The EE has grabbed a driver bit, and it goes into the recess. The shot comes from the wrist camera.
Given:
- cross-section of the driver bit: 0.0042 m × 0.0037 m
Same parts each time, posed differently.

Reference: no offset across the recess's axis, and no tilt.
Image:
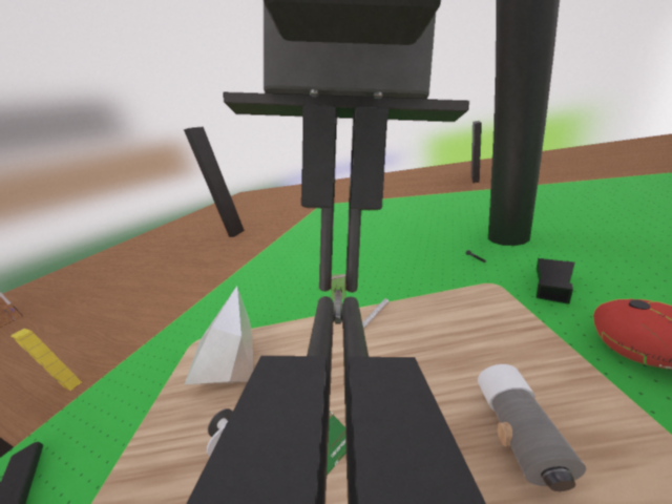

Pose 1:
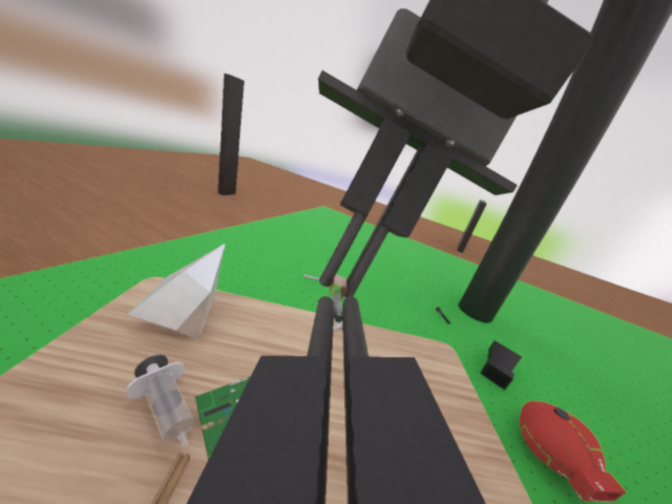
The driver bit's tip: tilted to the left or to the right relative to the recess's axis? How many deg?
2° left

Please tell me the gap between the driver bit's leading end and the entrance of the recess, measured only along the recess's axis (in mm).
4.5

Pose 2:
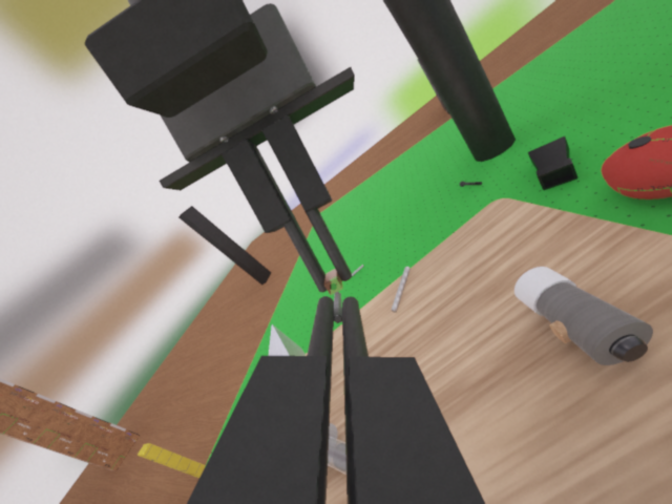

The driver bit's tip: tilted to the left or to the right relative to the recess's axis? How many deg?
1° left

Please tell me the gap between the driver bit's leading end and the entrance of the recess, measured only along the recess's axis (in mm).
10.1

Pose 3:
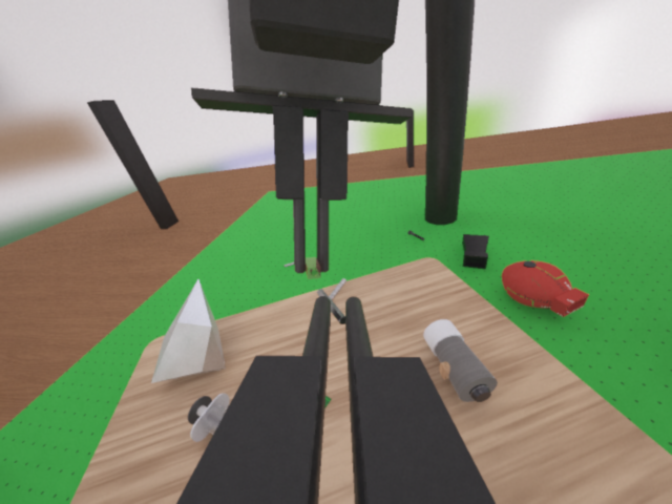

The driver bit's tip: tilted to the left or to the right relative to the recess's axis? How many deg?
9° left

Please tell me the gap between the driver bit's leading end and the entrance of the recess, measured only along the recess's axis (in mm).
26.4

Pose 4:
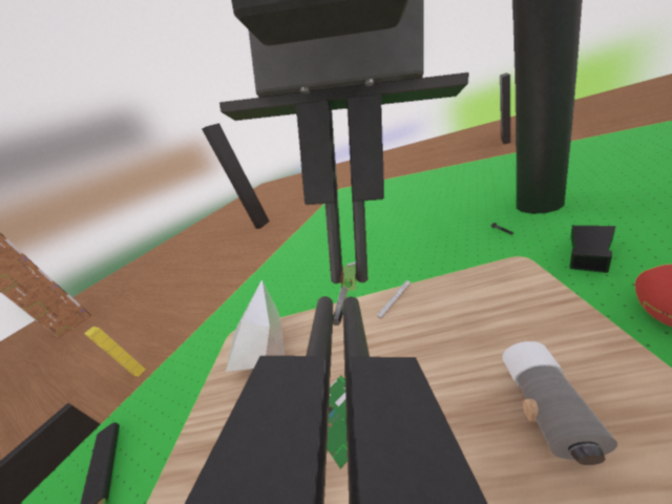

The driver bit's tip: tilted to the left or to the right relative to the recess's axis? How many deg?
2° right

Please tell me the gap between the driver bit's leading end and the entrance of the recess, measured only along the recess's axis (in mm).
6.7

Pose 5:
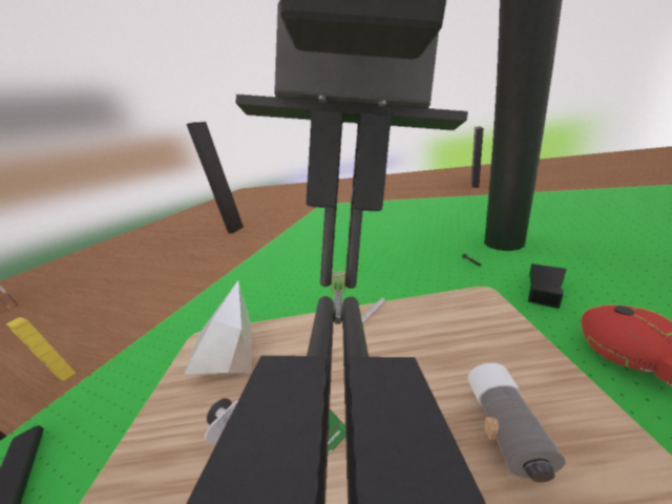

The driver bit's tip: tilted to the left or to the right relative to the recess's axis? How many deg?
0°

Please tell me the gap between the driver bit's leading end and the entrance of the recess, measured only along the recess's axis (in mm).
8.3
